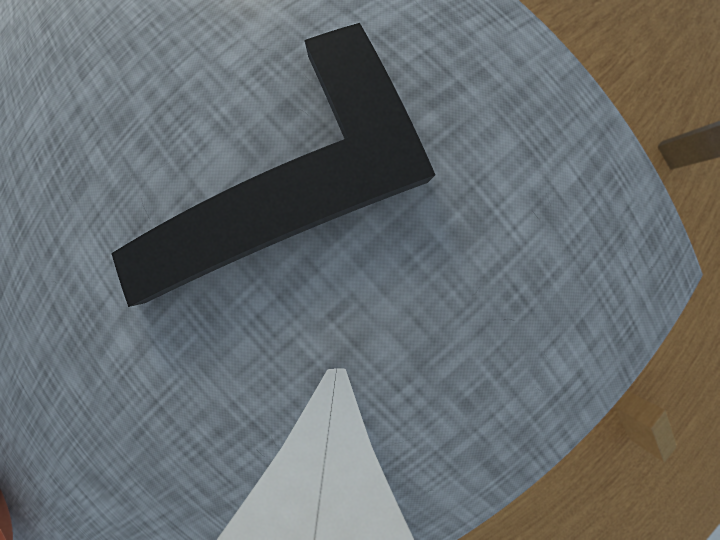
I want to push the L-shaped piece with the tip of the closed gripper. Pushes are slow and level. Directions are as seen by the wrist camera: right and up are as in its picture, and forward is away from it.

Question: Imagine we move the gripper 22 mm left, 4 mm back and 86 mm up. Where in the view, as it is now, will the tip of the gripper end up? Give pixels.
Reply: [284, 170]

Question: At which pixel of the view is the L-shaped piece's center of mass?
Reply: [282, 176]

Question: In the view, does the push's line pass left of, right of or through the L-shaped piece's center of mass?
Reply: Through it

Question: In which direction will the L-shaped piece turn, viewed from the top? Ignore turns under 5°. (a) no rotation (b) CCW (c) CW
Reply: a

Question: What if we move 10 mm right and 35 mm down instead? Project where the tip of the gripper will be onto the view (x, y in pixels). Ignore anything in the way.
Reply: [359, 442]

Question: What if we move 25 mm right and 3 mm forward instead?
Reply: [394, 369]
